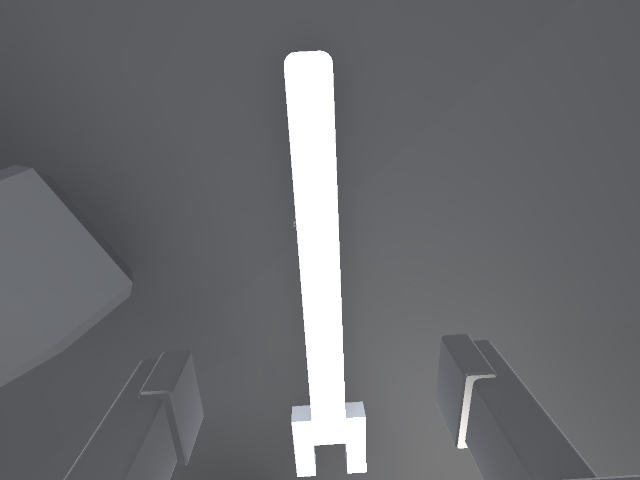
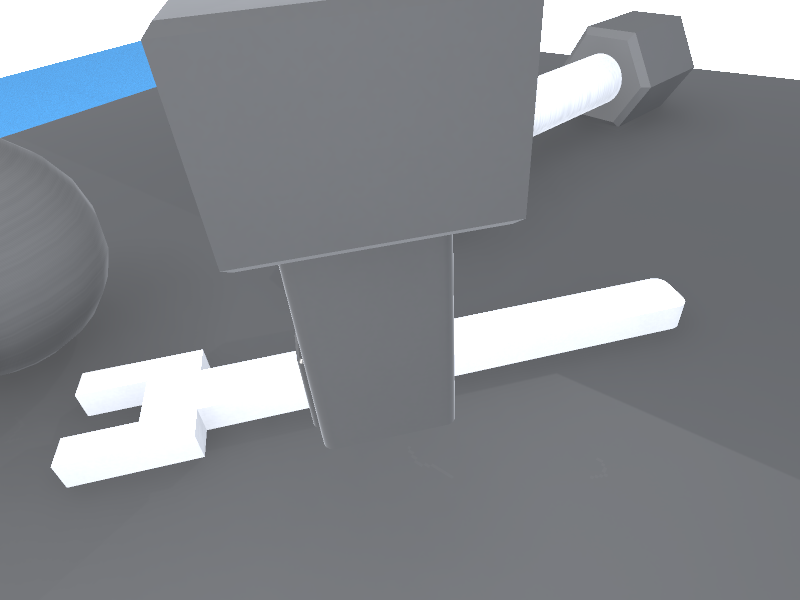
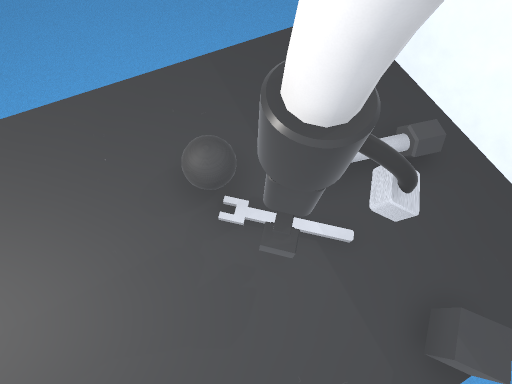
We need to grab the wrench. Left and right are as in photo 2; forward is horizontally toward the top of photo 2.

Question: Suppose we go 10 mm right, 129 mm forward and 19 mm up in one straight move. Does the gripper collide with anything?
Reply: Yes.
